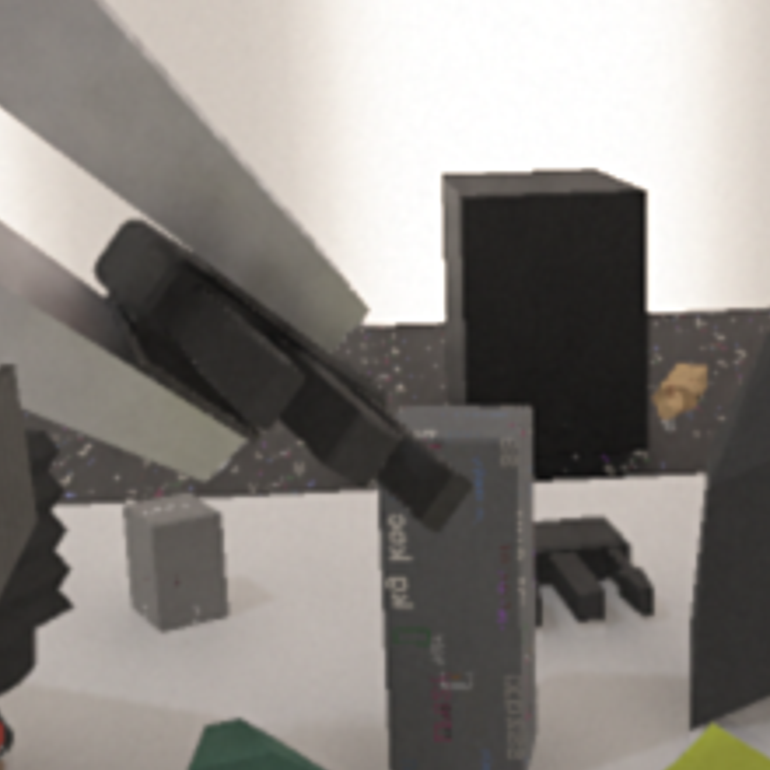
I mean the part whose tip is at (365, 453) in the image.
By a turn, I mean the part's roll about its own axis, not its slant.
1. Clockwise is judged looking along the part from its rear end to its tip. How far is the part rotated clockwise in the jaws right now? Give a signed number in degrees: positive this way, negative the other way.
5
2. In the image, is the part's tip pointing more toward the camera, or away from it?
Toward
